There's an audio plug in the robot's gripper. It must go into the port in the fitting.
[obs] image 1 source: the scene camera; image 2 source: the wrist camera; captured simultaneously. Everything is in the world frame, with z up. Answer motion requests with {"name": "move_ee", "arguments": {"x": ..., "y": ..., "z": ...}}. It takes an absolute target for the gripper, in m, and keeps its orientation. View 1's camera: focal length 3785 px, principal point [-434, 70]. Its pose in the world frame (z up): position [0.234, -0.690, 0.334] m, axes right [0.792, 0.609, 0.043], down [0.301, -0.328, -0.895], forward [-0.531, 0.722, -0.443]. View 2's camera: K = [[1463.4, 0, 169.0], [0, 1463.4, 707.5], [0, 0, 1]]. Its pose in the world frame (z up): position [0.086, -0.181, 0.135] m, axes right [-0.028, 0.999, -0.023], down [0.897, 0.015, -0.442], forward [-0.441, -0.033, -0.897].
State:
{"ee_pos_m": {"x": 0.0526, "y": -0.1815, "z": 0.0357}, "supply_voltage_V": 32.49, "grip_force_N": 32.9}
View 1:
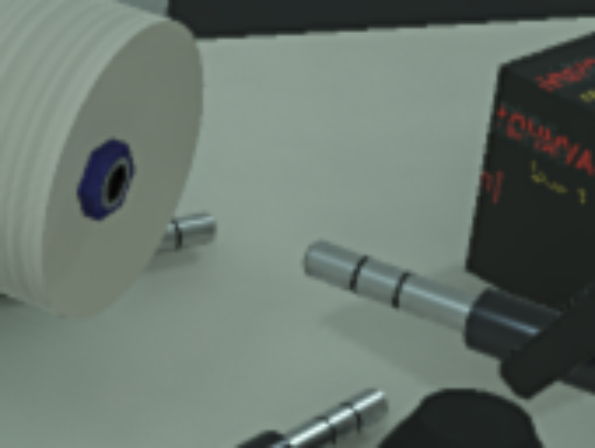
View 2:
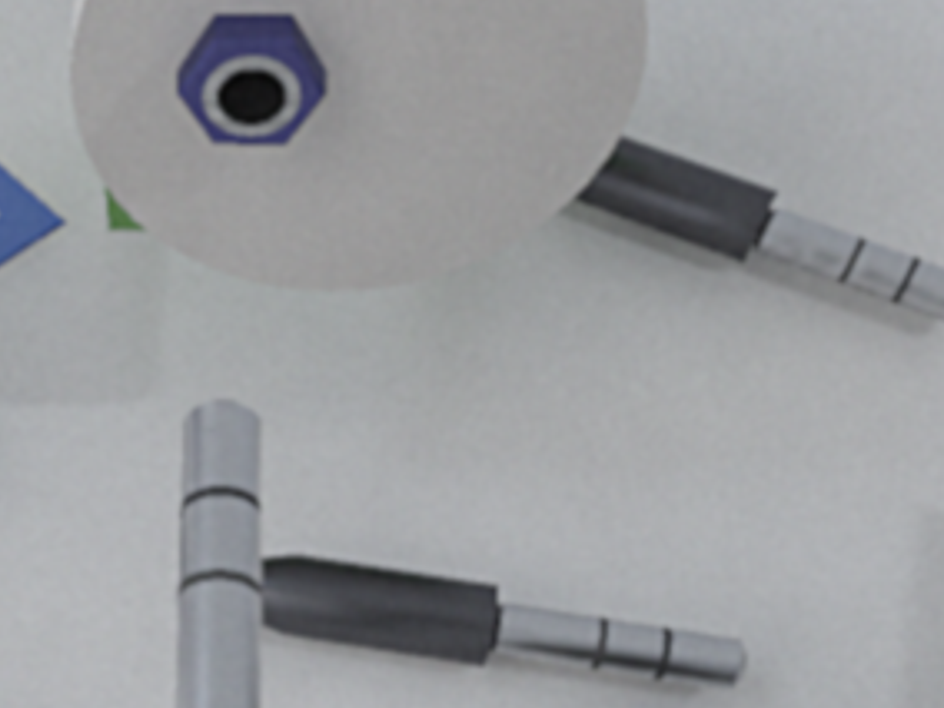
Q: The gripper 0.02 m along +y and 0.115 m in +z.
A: {"name": "move_ee", "arguments": {"x": 0.0526, "y": -0.1615, "z": 0.1507}}
